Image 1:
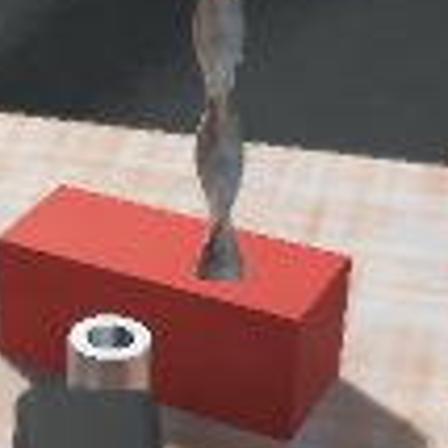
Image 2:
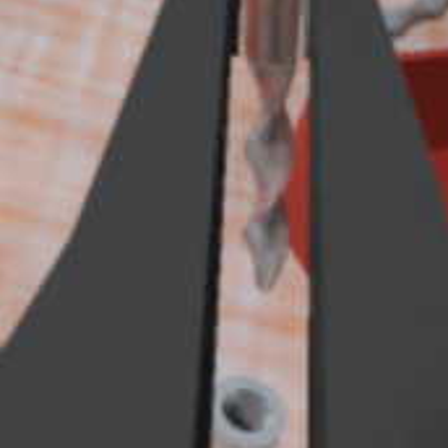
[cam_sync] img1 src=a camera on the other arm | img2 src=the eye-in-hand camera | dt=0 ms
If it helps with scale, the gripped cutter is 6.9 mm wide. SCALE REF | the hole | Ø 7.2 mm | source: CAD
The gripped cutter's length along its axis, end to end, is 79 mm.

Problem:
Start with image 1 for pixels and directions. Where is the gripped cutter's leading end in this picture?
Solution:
(220, 279)
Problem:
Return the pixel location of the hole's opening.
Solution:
(110, 337)
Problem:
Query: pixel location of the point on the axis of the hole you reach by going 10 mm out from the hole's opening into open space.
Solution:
(111, 277)
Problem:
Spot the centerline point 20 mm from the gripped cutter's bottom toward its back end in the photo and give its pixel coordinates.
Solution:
(219, 137)
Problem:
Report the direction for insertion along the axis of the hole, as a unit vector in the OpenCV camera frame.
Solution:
[0.02, 0.88, 0.48]
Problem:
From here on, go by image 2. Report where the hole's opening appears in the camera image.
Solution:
(246, 410)
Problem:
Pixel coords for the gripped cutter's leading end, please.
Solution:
(264, 273)
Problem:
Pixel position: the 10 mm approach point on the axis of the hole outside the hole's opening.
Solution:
(266, 363)
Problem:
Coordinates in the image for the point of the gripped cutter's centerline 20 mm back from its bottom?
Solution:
(267, 178)
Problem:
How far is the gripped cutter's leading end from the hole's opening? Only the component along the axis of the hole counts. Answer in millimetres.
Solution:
11.0 mm
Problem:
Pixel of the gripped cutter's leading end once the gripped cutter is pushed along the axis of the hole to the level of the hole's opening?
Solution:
(244, 324)
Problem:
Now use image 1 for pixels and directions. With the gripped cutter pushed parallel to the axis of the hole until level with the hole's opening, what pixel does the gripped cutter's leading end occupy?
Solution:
(215, 346)
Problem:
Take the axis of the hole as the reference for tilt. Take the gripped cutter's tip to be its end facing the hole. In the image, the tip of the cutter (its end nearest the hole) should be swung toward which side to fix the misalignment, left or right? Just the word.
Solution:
left
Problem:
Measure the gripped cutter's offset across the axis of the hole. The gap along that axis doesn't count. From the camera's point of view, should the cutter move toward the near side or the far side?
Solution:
Toward the far side.
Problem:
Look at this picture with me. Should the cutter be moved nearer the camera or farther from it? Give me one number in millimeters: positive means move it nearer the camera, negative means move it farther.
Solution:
-0.9 mm
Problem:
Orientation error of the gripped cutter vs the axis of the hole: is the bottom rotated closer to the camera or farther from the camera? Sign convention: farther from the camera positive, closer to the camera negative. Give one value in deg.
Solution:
-15
